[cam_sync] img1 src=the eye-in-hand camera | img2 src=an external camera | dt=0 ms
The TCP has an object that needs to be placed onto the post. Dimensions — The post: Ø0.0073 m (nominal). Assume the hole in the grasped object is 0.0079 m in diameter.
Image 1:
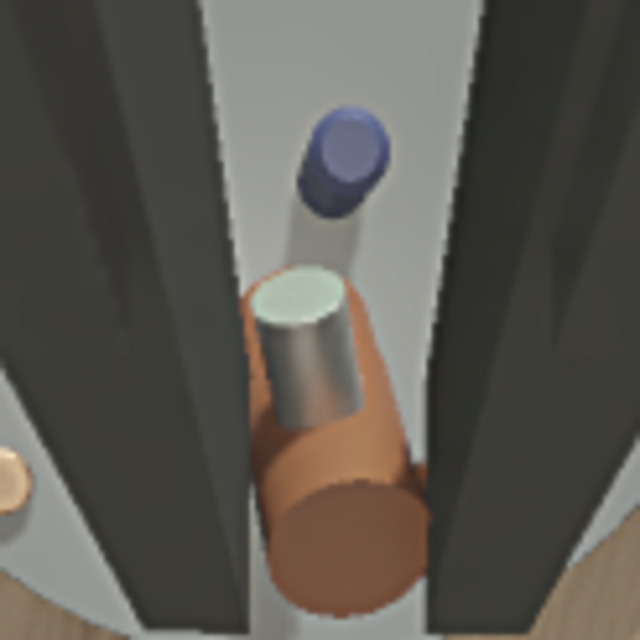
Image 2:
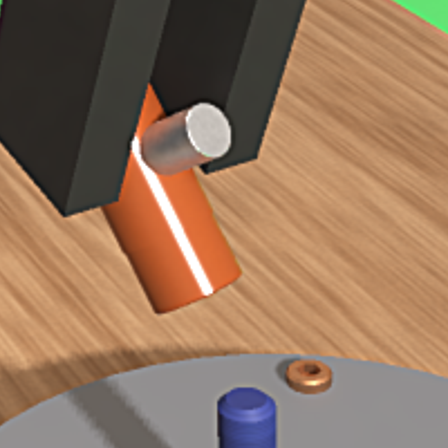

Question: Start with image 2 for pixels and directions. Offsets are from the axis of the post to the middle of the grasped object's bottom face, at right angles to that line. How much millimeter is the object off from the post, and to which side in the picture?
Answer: 5 mm to the left
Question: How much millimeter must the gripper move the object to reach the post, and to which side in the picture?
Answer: 5 mm to the right
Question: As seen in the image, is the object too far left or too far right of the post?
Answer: Too far left
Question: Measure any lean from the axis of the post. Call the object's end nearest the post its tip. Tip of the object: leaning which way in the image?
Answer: Right
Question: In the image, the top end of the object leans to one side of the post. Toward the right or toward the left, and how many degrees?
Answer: Toward the left, 24°
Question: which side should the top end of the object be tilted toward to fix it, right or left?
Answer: right
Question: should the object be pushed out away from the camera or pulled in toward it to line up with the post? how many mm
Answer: pulled in toward the camera, 15 mm
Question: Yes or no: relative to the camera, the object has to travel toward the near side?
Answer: Yes
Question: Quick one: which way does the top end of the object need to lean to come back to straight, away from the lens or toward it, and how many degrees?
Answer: Toward the lens, 24°
